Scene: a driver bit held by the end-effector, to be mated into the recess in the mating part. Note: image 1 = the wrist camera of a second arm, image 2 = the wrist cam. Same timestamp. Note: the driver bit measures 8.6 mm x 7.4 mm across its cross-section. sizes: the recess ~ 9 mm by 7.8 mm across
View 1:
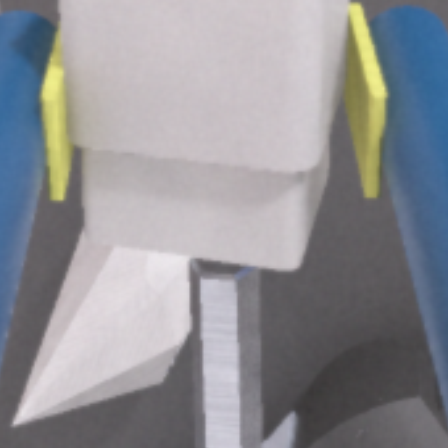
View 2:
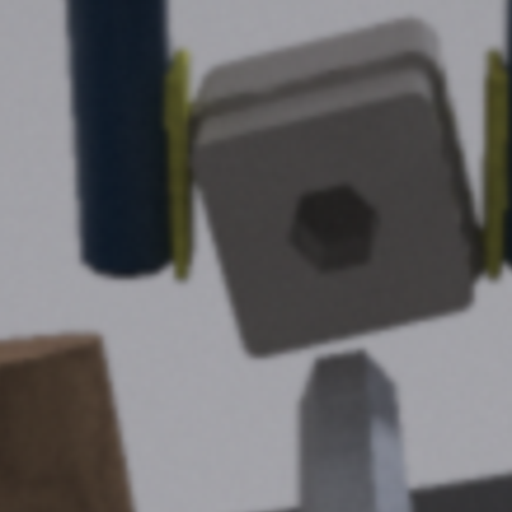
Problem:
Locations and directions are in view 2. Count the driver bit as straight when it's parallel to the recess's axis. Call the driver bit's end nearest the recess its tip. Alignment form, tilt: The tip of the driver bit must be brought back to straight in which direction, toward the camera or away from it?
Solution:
The tip must be brought back 2° toward the camera.
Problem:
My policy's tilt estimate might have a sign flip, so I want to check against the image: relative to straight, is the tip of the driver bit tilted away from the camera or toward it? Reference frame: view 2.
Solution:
The tip is tilted away from the camera.
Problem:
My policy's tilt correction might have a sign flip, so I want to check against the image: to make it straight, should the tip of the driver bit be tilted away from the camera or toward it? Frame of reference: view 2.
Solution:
The tip should be tilted toward the camera.
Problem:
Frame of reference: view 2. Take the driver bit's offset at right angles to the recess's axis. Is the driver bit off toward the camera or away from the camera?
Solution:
away from the camera
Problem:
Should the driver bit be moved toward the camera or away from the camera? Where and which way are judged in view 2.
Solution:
toward the camera
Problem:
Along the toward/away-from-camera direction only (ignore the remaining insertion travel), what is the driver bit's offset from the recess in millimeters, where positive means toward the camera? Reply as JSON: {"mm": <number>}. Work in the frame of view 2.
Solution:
{"mm": -10.8}
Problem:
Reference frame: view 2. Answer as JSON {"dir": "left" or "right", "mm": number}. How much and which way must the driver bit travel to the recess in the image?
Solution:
{"dir": "left", "mm": 2.0}
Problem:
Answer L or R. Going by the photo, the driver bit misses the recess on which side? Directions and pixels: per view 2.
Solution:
R
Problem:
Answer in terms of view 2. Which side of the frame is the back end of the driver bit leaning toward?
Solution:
Right
